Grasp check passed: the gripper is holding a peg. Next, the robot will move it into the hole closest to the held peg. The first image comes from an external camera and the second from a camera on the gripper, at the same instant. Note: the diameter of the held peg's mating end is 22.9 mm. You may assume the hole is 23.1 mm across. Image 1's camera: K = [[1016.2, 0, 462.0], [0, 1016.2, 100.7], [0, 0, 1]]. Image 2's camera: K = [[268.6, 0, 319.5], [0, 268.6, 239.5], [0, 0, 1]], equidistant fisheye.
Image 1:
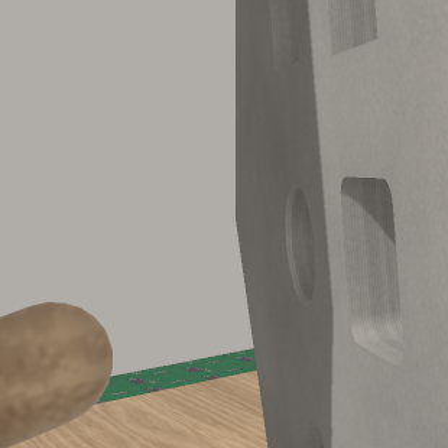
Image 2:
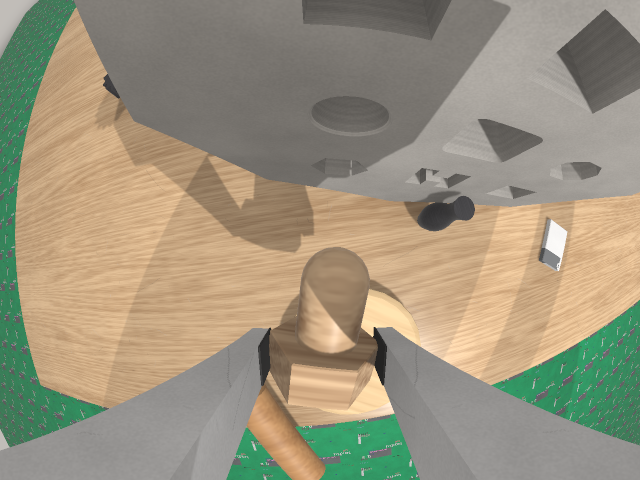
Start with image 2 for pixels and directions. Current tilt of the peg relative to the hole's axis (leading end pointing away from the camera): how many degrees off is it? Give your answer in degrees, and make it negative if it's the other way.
-15
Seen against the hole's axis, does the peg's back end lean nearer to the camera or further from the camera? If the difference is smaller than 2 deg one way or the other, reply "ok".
further
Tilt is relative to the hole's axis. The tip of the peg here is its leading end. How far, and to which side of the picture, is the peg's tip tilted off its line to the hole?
4° to the right
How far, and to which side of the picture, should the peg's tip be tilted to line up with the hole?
4° to the left
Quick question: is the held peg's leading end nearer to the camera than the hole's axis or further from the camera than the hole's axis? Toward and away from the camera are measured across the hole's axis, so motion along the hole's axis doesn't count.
further
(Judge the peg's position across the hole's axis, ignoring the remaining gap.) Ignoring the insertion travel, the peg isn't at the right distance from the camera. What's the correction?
Bring it closer to the camera.
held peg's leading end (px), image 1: (108, 340)
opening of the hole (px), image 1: (299, 244)
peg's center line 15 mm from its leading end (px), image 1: (28, 372)
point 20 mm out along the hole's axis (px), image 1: (200, 255)
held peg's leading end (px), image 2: (340, 248)
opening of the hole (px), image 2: (350, 118)
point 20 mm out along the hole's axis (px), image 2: (346, 182)
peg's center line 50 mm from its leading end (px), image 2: (320, 370)
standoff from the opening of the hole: 38.2 mm
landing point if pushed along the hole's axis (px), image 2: (347, 137)
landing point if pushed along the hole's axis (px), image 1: (305, 312)
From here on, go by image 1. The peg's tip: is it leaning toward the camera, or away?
toward
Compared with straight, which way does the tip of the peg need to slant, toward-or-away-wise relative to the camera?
Away from the camera
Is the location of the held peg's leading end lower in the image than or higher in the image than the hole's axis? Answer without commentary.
lower
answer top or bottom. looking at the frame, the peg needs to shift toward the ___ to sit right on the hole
top
